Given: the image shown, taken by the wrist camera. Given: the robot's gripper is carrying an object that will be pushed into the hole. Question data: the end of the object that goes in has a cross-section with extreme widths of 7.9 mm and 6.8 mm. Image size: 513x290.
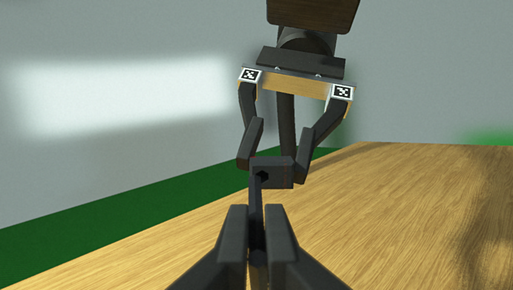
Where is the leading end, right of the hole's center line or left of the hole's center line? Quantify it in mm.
left, 4.3 mm
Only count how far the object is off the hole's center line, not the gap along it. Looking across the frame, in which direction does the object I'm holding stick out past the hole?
To the left.
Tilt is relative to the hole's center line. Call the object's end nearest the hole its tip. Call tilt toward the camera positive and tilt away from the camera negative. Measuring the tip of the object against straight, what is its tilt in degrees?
+18°
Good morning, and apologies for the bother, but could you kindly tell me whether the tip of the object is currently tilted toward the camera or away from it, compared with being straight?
Toward
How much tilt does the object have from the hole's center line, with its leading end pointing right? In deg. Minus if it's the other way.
-1
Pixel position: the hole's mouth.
[262, 177]
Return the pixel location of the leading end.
[254, 179]
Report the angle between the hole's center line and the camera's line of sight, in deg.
19°
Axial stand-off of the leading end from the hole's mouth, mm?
3.0 mm
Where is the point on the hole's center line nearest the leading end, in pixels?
[262, 178]
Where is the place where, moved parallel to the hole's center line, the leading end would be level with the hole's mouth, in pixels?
[254, 177]
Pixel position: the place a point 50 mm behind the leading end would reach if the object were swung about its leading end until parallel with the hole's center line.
[254, 227]
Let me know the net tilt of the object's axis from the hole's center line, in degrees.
18°
